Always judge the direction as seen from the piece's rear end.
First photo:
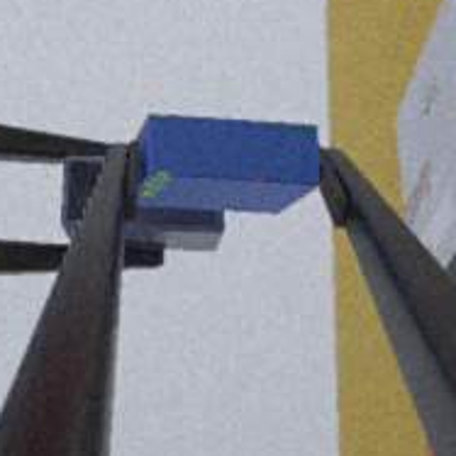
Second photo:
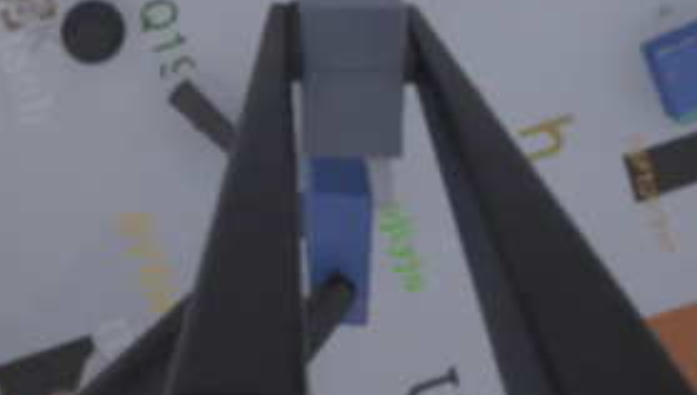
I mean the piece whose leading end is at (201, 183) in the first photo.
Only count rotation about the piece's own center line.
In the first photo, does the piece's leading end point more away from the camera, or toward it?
away
